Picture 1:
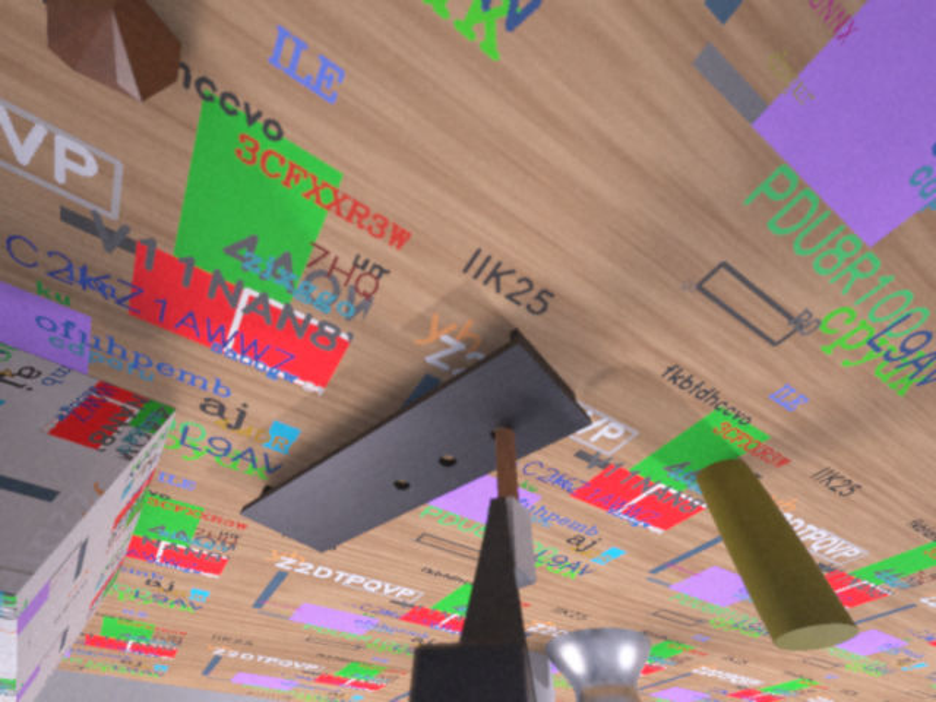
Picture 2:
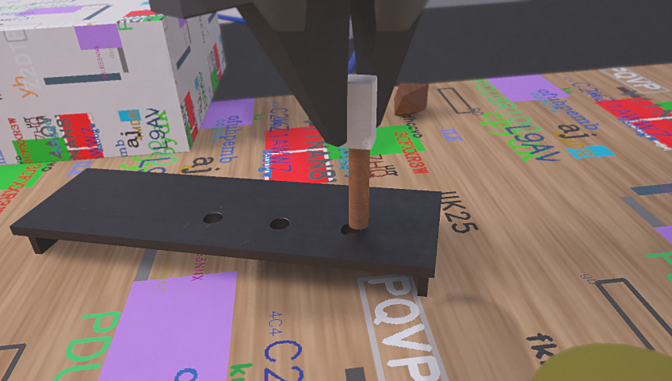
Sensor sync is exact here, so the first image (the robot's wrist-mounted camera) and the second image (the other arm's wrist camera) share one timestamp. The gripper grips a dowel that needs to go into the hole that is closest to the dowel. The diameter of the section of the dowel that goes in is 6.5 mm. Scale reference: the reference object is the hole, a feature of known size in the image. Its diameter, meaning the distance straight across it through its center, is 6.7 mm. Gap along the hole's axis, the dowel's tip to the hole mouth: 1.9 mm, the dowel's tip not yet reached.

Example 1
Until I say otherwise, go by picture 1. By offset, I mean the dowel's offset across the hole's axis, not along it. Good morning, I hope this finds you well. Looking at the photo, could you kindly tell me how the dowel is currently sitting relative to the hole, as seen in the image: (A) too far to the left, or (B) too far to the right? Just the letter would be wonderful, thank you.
B

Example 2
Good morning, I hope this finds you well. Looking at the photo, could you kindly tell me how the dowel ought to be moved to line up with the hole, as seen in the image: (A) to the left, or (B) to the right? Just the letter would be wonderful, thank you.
A

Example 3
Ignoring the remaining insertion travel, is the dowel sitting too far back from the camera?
No.

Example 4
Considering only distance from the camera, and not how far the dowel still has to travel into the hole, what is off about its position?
It is too close to the camera

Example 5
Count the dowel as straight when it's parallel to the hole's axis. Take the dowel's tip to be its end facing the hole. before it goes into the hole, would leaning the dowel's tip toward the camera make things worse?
no

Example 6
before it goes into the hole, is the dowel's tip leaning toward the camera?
no
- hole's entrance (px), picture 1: [500, 434]
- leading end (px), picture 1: [505, 434]
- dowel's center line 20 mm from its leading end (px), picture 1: [507, 483]
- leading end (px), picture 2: [358, 224]
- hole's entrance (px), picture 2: [350, 229]
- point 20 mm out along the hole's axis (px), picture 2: [348, 176]
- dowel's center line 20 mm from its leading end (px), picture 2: [359, 168]
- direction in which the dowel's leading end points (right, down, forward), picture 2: [0.01, 0.88, 0.47]
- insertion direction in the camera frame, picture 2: [0.05, 0.86, 0.51]
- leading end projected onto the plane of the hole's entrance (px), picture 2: [358, 229]
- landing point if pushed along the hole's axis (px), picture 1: [504, 430]

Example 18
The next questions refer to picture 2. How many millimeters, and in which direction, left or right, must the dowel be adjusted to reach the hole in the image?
3 mm, left

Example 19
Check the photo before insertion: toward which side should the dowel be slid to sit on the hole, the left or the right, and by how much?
The left, 3 mm
